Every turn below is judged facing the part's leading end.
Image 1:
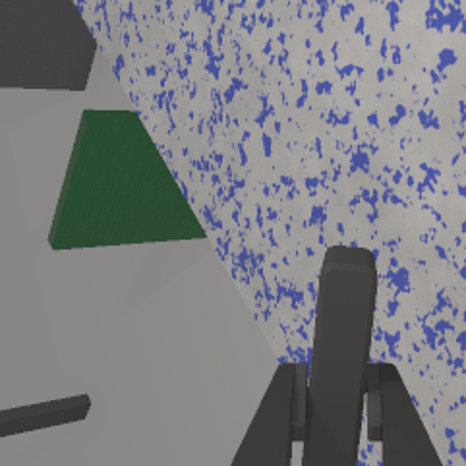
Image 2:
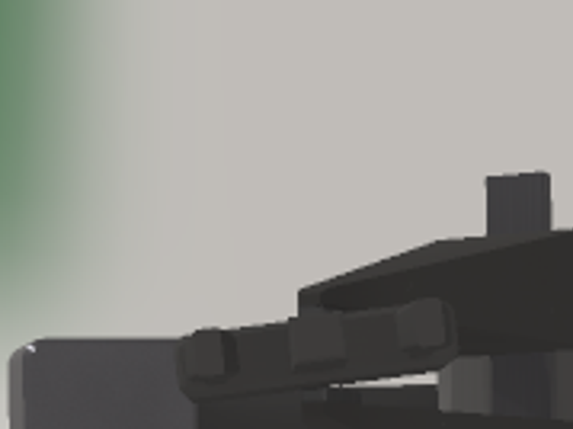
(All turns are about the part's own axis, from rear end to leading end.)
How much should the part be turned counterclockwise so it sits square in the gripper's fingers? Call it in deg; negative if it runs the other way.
-6
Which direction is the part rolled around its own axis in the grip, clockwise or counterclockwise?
Counterclockwise
